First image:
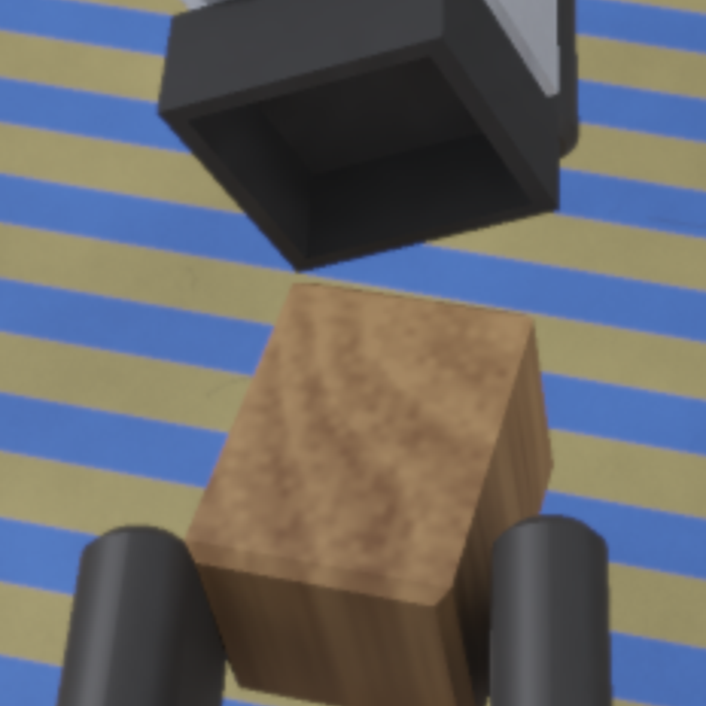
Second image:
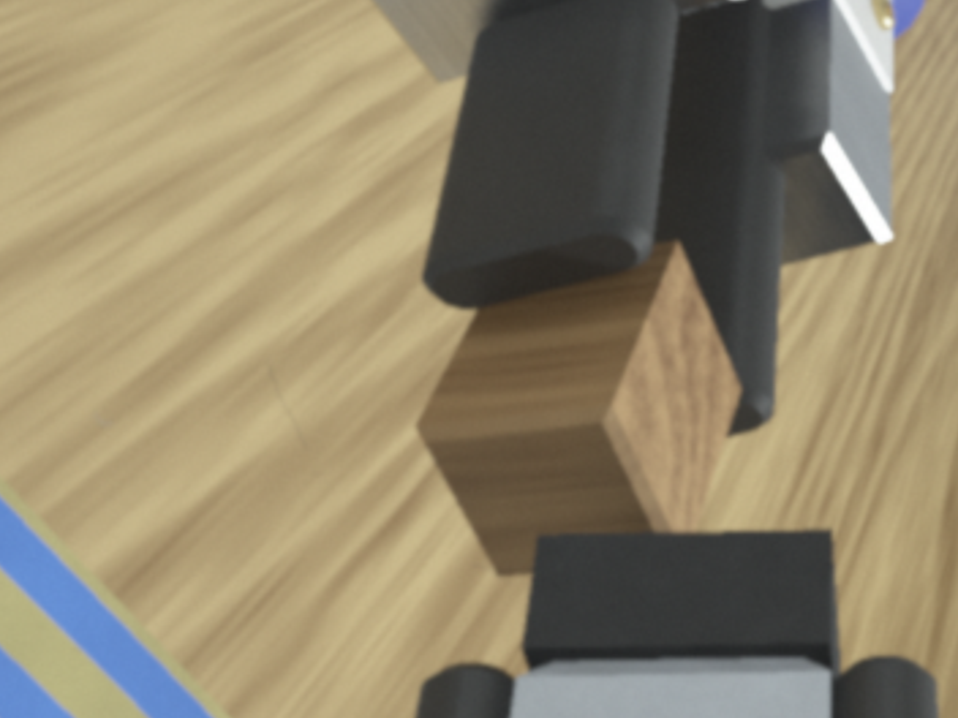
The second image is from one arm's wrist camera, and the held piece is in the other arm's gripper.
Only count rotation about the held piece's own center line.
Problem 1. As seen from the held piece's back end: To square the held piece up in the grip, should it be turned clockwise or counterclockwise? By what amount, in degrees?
clockwise, 3°
